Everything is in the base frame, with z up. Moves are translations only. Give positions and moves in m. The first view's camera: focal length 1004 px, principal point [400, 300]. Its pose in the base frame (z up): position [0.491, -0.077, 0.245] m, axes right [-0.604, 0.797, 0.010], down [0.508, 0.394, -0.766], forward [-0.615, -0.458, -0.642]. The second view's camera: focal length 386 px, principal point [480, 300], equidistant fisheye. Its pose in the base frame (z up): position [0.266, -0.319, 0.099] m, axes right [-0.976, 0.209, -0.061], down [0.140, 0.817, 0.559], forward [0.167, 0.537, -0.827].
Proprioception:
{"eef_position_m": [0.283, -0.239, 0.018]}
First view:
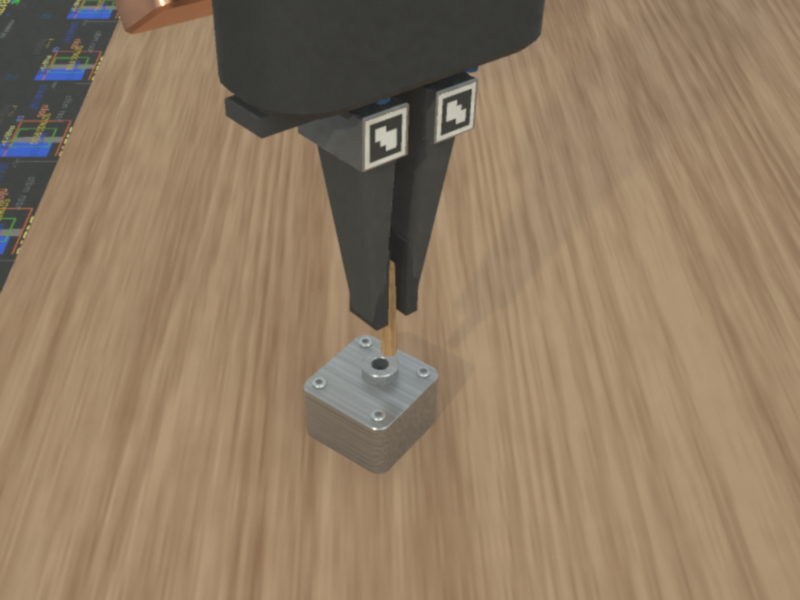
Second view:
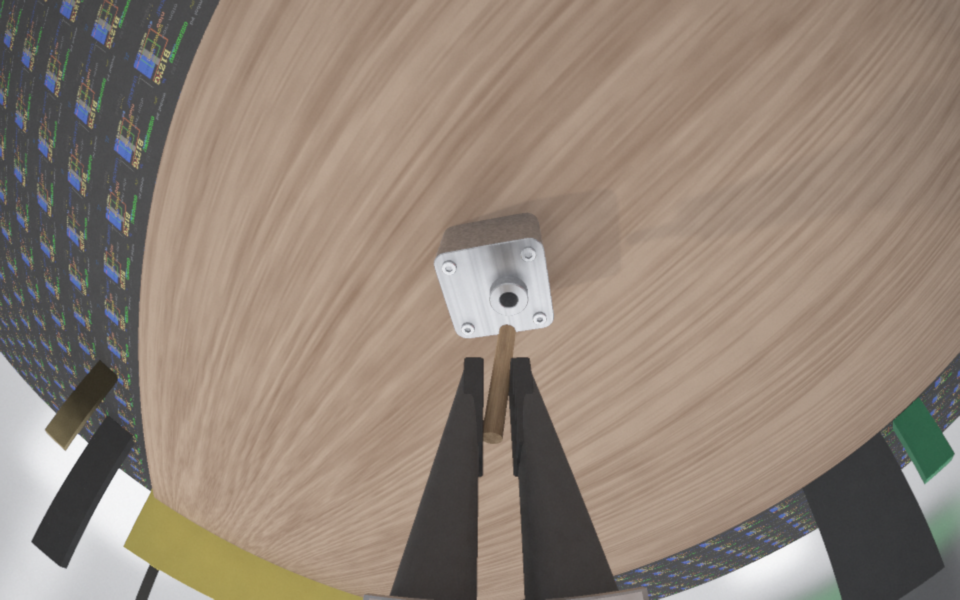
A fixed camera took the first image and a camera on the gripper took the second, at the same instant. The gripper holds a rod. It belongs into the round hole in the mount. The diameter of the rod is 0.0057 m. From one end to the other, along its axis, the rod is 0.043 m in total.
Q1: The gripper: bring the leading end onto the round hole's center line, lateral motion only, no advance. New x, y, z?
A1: [0.282, -0.244, 0.018]
